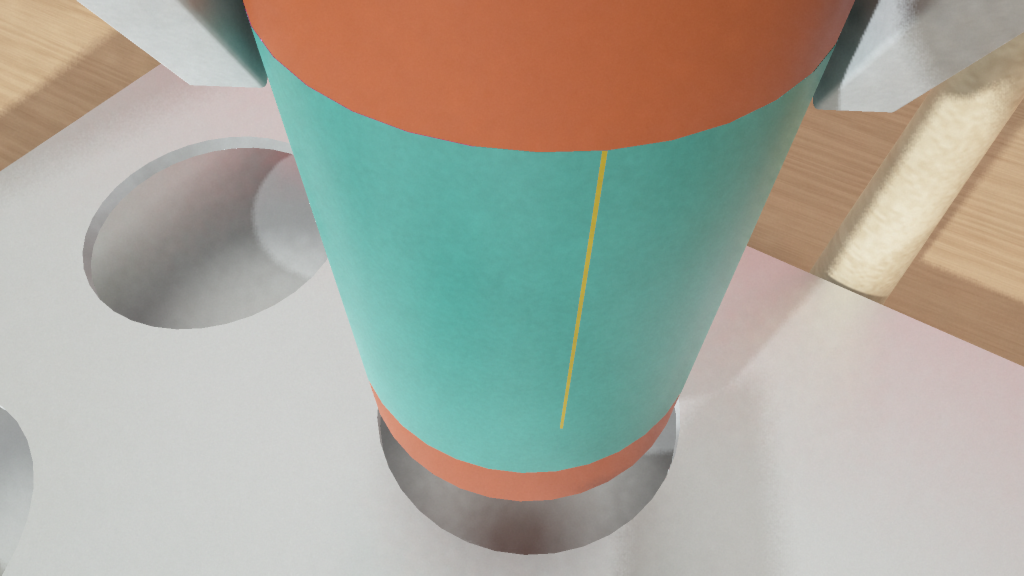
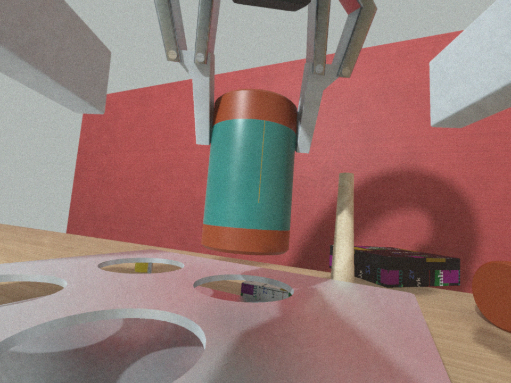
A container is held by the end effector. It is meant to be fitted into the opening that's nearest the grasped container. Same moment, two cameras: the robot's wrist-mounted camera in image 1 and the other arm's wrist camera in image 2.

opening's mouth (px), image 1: (528,399)
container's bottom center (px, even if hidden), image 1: (524,353)
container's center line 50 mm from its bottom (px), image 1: (534,150)
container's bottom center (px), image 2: (244,248)
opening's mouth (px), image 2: (243,285)
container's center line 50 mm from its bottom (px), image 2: (250,172)
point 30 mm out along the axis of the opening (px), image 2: (247,239)
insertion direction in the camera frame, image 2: [-0.07, 0.99, -0.10]
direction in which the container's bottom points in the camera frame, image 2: [-0.08, 0.99, -0.10]
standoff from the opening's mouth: 24.1 mm
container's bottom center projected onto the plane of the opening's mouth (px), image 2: (242,287)
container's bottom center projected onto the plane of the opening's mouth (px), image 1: (522,411)
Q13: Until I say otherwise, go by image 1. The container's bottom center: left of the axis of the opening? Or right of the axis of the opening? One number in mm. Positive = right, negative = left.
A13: -1.2
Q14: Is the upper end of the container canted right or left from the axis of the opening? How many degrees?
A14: 0°
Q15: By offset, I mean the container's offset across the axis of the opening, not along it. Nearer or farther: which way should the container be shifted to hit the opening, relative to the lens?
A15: Farther
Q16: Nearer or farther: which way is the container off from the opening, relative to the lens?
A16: Nearer
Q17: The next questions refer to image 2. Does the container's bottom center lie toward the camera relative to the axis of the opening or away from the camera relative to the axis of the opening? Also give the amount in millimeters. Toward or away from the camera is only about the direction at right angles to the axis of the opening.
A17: toward, 3.0 mm
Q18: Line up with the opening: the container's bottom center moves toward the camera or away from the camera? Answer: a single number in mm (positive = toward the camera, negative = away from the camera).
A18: -3.0
